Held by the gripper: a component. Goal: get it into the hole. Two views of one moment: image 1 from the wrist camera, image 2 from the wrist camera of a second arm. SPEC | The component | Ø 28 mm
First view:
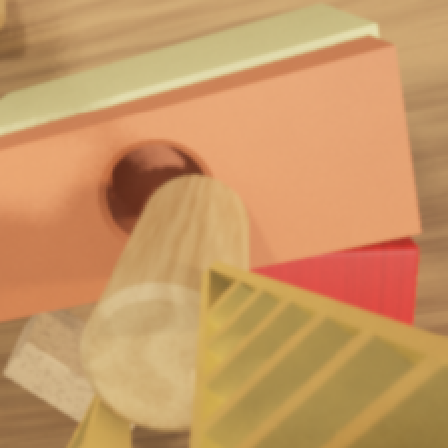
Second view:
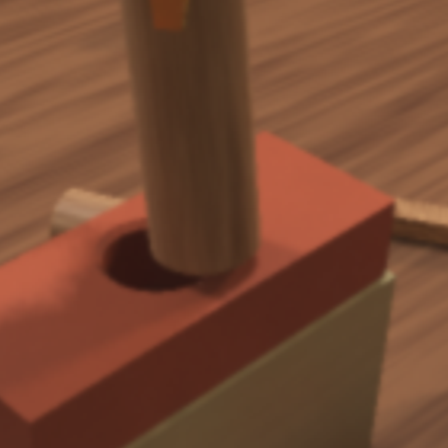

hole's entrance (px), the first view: (156, 197)
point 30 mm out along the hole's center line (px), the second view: (156, 152)
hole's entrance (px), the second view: (157, 253)
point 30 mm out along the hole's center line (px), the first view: (150, 238)
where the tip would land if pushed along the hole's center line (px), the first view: (195, 221)
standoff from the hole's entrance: 2.3 mm
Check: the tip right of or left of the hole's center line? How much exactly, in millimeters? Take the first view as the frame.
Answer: right, 10.9 mm
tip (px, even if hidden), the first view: (195, 224)
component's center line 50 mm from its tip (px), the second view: (190, 72)
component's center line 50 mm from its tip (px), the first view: (177, 297)
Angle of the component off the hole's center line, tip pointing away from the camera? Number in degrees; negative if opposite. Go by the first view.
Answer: +3
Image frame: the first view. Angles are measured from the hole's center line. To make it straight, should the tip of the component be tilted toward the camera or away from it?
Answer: The tip should be tilted 3° toward the camera.
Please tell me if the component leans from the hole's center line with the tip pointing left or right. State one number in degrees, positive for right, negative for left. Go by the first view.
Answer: +5
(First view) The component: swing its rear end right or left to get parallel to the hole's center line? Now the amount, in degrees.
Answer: right, 5°
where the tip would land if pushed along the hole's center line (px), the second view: (206, 254)
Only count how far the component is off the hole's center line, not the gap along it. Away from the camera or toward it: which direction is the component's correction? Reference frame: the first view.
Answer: Toward the camera.
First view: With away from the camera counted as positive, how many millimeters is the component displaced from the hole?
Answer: 6.2 mm
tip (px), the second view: (206, 247)
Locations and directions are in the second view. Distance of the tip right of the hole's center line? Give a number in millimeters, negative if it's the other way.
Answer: +12.5
